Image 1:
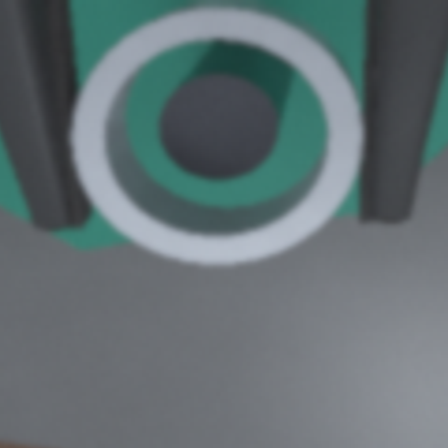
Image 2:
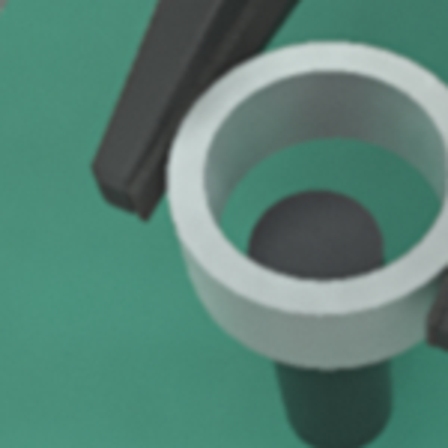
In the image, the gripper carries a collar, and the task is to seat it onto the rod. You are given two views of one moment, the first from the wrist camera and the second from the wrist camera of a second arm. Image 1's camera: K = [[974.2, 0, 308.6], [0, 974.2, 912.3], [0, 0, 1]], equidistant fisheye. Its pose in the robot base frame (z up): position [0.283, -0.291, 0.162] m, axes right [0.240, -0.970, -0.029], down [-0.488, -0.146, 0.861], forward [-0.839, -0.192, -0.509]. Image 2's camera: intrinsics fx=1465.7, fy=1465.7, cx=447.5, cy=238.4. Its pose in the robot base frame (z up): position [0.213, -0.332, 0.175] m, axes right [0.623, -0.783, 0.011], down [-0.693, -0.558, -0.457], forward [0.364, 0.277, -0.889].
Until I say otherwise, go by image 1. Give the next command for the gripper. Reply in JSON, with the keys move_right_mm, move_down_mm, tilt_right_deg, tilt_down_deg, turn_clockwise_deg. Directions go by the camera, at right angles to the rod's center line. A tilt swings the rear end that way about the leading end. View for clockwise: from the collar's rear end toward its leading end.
{"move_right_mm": -1.2, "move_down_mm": 1.5, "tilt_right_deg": 0, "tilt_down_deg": 1, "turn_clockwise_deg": 0}
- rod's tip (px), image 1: (218, 128)
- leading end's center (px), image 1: (227, 117)
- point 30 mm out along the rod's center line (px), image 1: (179, 208)
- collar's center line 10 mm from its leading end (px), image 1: (217, 136)
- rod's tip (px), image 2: (315, 249)
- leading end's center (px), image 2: (333, 234)
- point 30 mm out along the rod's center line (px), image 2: (288, 71)
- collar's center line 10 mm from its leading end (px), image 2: (327, 180)
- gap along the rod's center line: 1.2 mm
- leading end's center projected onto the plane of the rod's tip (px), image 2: (333, 240)
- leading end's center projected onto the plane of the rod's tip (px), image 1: (228, 115)
